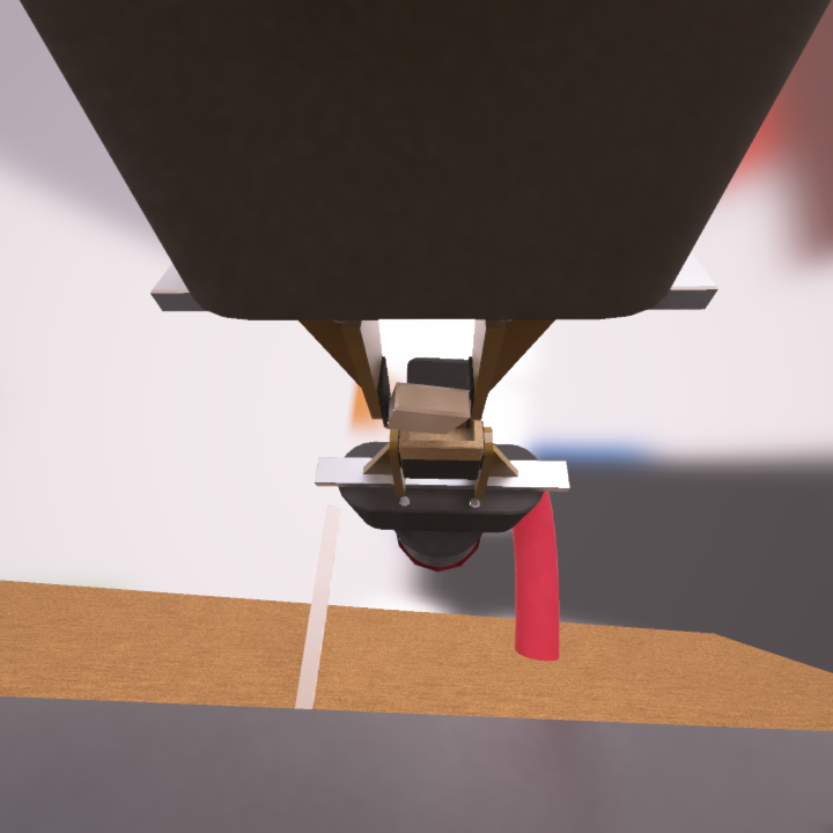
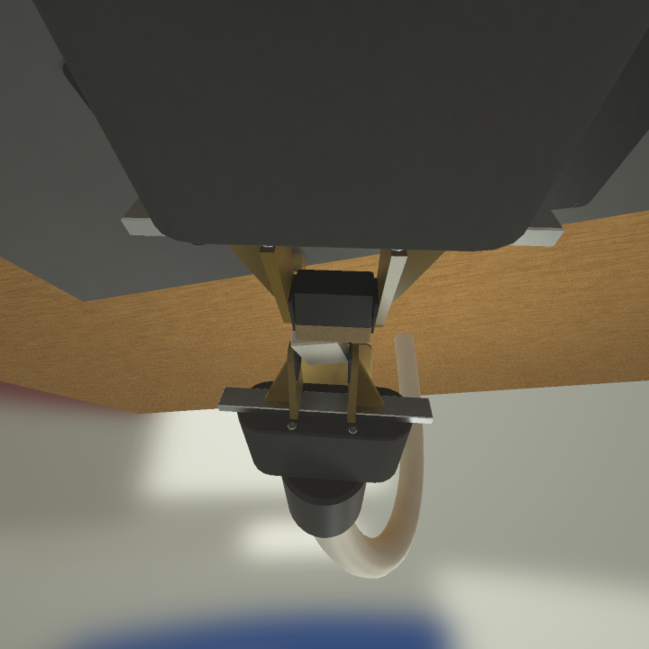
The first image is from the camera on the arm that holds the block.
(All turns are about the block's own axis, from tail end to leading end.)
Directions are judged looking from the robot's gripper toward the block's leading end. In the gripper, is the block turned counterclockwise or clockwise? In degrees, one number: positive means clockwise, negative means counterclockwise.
2.7
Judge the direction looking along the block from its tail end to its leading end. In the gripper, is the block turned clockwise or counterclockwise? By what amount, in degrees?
2.7° clockwise
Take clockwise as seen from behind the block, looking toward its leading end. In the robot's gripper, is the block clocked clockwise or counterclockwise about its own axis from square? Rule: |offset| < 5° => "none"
none
